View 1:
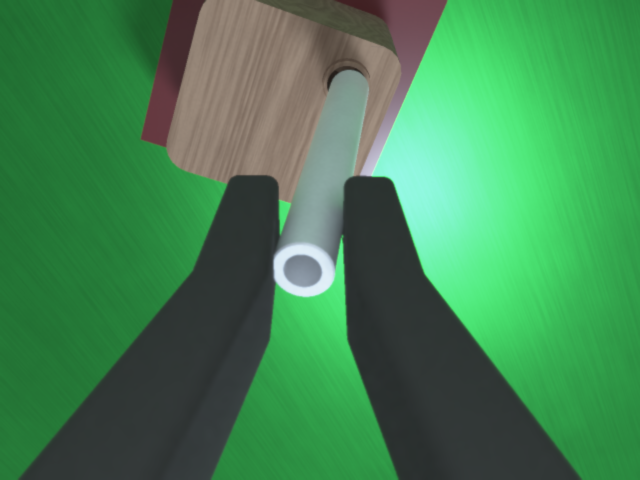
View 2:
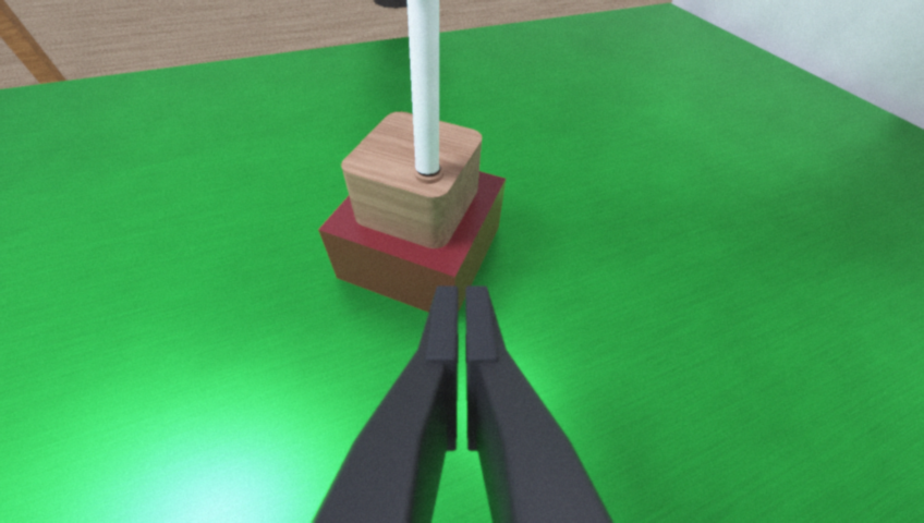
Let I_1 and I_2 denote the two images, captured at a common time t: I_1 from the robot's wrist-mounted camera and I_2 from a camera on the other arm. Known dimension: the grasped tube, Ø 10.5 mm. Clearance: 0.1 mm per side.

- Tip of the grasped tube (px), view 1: (349, 89)
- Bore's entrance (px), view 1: (346, 85)
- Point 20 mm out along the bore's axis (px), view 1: (348, 111)
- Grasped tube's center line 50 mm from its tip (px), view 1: (329, 166)
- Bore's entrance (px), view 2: (428, 169)
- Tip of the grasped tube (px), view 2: (427, 167)
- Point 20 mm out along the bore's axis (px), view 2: (427, 130)
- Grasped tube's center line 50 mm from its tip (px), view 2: (424, 44)
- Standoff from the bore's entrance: 1.8 mm
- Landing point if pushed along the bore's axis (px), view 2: (427, 170)
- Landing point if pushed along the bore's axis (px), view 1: (349, 86)
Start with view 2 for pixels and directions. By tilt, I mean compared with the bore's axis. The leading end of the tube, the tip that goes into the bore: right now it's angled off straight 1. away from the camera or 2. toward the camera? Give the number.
2
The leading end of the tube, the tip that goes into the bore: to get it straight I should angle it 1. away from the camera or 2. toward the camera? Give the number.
1
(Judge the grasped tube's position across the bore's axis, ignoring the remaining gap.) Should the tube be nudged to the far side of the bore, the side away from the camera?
Yes
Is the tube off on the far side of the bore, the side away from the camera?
No
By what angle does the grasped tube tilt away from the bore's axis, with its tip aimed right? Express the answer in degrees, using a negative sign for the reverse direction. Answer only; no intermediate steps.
-1
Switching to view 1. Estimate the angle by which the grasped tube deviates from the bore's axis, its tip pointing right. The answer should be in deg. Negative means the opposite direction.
7
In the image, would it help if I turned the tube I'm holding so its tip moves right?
No
